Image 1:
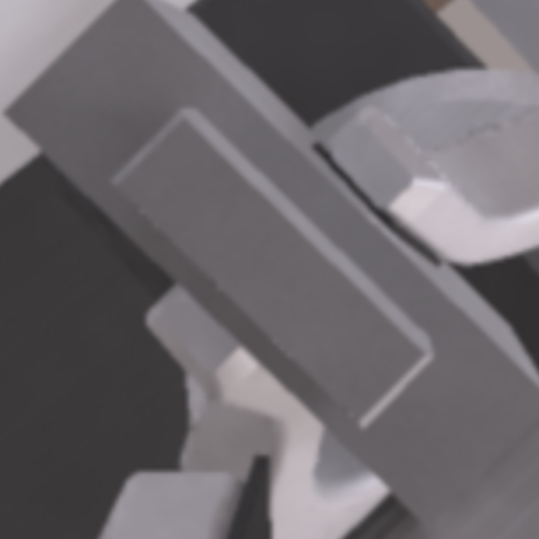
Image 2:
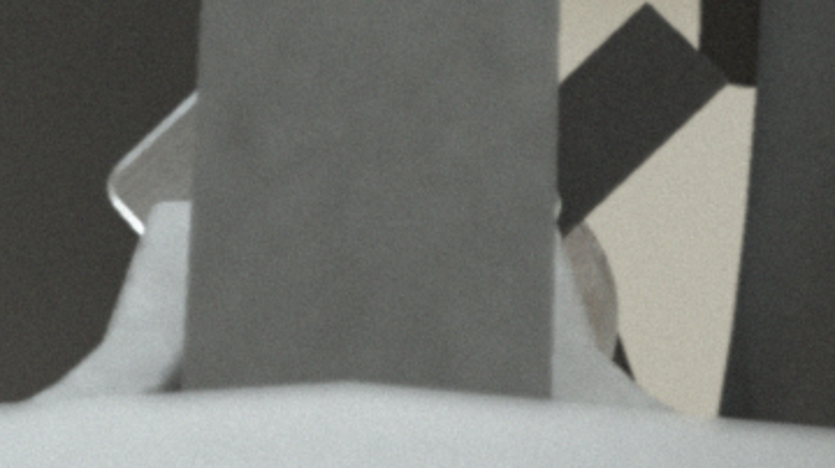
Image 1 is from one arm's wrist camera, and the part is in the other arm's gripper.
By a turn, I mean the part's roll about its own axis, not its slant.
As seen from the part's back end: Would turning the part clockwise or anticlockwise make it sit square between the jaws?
Anticlockwise

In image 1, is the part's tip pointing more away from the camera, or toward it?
Toward
